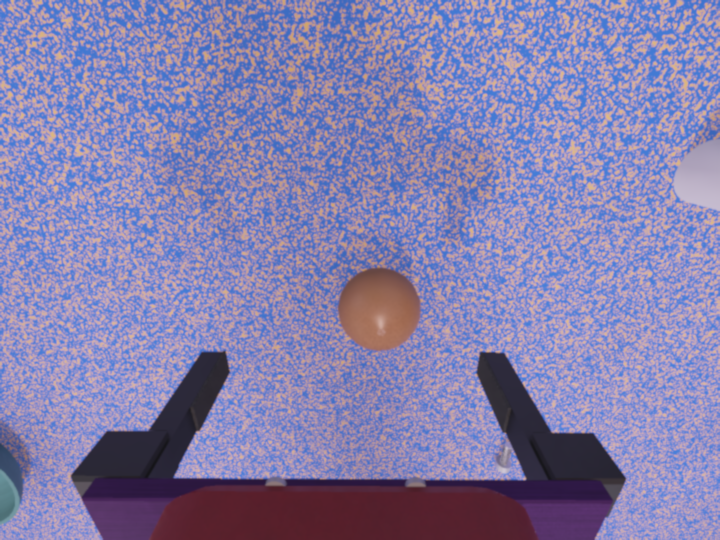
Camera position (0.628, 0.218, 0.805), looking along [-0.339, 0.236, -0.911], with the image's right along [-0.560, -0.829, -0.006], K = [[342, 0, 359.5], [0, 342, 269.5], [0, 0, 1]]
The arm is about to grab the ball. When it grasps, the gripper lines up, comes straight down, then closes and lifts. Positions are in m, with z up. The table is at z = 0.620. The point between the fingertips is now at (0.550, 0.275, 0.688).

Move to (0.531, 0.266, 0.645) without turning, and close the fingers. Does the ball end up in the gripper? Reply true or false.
true

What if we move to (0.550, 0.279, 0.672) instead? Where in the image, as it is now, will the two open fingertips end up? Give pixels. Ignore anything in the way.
(233, 344) and (459, 344)

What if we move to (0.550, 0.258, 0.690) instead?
(256, 347) and (518, 347)
